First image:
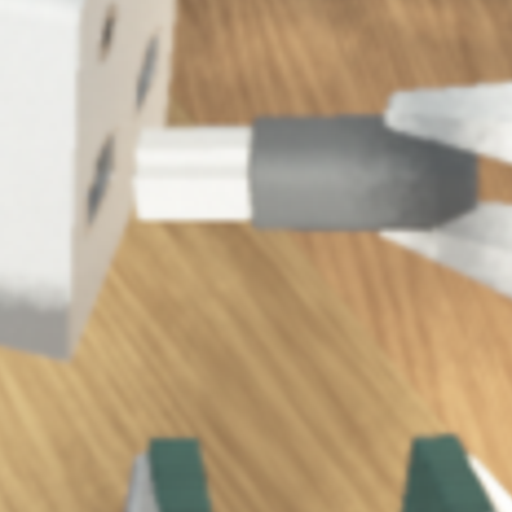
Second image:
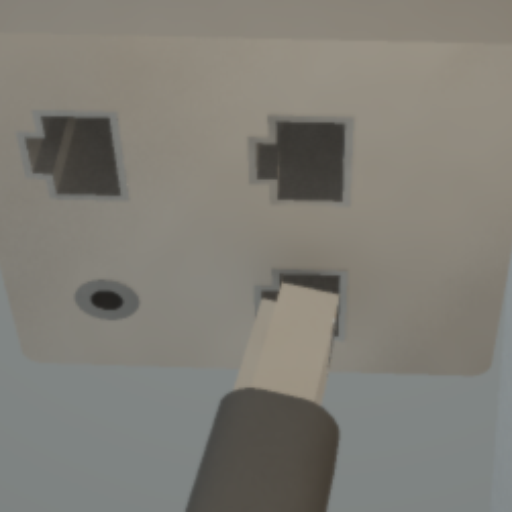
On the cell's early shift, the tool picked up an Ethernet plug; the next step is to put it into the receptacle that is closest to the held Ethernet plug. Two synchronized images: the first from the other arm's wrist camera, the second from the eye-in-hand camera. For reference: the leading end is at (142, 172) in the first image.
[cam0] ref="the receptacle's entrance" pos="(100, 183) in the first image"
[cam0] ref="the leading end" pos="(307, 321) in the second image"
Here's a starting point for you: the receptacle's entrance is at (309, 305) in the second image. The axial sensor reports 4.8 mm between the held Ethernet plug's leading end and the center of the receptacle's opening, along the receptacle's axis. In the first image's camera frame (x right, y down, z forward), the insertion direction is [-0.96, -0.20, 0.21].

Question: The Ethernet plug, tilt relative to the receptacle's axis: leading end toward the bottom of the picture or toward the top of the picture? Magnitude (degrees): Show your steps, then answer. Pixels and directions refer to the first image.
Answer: Leading end at (142, 172)
30 mm back along its center line: (366, 172)
If it were straight, that would be at (362, 217)
The difference has a component of 44.9 px toward the top of the picture
At about 7.55 px/mm, that's 44.9 / 7.55 = 5.9 mm
Its tail end leans asin(5.9 / 30) = 11° that way, so its leading end points toward the bottom of the picture
So: down, 11°

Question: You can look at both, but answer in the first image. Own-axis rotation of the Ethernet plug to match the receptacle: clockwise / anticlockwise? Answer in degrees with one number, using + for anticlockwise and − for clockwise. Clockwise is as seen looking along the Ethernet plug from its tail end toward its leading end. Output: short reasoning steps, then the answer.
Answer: Across its leading end, its midline runs from (138, 145) to (146, 198)
Matched to the receptacle, that would run from (138, 147) to (146, 197)
So it's rolled about 3° clockwise
So: +3

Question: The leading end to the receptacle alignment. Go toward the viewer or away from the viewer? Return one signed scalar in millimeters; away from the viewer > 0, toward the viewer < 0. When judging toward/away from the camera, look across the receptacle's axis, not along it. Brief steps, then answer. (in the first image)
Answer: The first image: leading end at (142, 172), receptacle at (100, 183)
The second image: leading end at (307, 321), receptacle at (309, 305)
Let g be the gap along the axis, d the offset away from the first image's camera, and s the offset downward in the first image
s ≈ -2.6 mm
In the first image it looks 5.2 mm out along the axis: 0.98 g + 0.18 d = 5.2
In the second image it looks -0.2 mm across the axis (right is positive): 0.66 d + 0.75 s = -0.2
Solving: g = 4.8 mm, d = 2.7 mm
So: -2.7

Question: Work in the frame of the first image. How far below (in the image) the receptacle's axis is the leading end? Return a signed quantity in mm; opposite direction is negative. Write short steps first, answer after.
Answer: Leading end at (142, 172), receptacle at (100, 183)
Gap along the axis ≈ 4.8 mm
Pushed straight in, it lands at (108, 165)
Its miss has a component of 18.9 px toward the top of the picture
Scale that way ≈ 7.4 px/mm
Offset = 18.9 / 7.4 = 2.6 mm
So: -2.6

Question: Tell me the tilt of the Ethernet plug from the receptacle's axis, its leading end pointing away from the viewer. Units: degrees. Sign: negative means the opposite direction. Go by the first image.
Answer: +2

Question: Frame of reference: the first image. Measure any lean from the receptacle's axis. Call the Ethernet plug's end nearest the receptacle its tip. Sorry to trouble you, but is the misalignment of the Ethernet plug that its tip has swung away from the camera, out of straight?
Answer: Yes
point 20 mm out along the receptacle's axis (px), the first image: (247, 213)
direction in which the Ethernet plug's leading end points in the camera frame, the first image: [-0.97, 0.00, 0.24]
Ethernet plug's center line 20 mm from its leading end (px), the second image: (267, 476)
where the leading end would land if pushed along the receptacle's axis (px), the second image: (308, 286)
